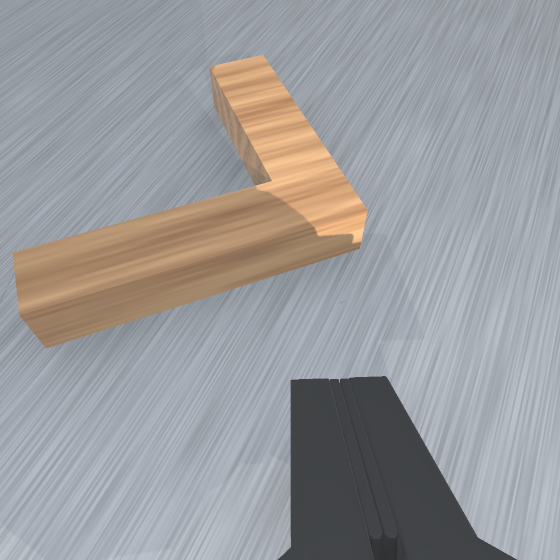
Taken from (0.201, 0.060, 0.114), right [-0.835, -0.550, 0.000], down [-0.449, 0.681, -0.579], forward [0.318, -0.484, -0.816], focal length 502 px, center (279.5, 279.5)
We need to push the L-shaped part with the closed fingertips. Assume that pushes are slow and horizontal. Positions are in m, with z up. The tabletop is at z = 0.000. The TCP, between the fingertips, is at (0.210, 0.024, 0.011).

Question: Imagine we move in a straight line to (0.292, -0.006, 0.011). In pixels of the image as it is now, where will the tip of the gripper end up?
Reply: (141, 188)

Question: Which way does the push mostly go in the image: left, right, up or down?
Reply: up

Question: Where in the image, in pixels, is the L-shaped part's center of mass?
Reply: (230, 196)

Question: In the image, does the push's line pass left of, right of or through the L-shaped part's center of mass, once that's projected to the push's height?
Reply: Left of it

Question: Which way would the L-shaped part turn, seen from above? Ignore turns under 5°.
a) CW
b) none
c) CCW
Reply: a
